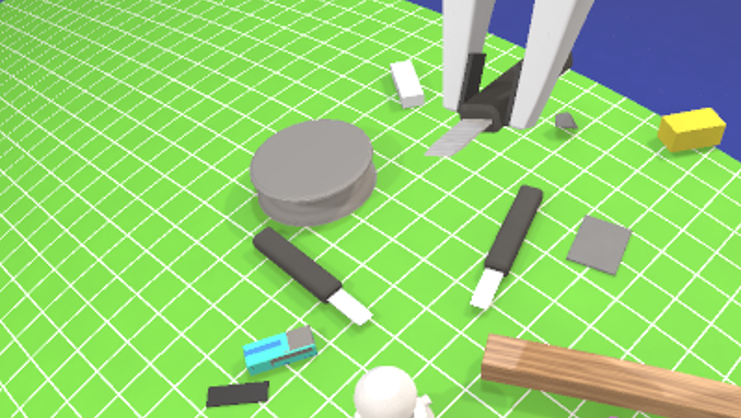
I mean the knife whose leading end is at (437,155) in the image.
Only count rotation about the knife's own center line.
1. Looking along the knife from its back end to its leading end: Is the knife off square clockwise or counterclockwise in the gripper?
clockwise

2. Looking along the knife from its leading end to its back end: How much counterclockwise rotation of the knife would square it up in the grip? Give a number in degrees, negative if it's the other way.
-14
